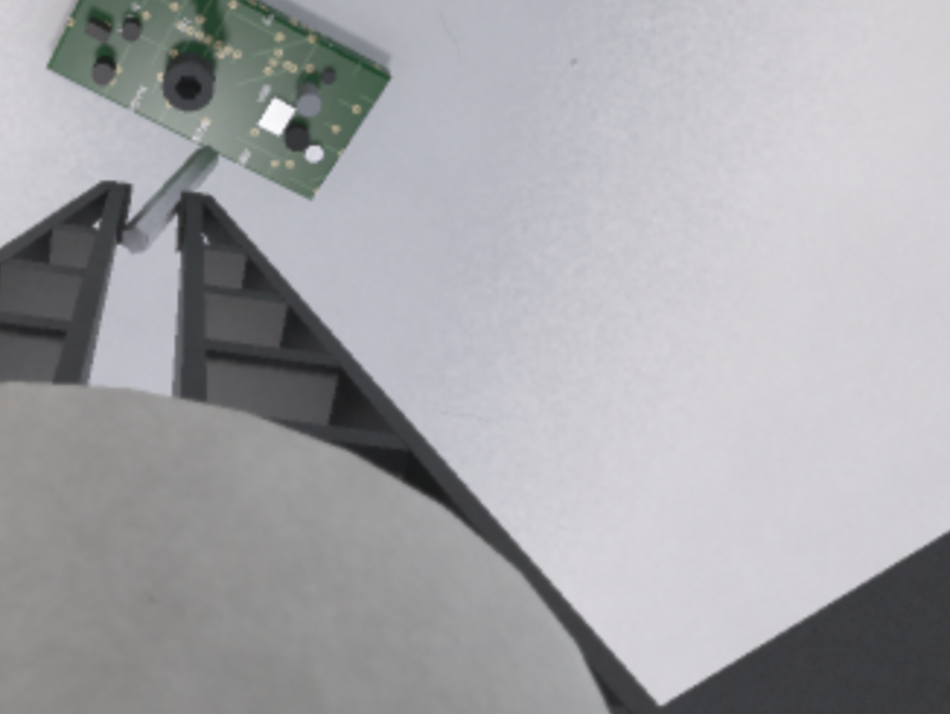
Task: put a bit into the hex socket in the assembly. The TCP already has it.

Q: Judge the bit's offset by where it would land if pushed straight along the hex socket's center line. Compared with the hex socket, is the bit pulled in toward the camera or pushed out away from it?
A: Pushed out

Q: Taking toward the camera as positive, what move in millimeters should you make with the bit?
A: 5.3 mm

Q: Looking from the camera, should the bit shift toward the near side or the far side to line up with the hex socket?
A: Near side

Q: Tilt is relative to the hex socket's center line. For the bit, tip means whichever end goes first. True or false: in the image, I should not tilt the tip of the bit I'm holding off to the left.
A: False

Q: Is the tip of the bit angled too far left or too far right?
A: Too far right

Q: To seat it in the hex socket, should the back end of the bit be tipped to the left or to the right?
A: right

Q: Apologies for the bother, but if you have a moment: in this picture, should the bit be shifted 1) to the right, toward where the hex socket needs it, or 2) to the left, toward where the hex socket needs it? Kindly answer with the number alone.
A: 2

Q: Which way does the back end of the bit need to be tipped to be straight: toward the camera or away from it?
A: The back end needs to be tipped away from the camera.

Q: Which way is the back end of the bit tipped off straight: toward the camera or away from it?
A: The back end is tipped toward the camera.

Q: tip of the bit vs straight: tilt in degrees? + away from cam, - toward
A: +7°
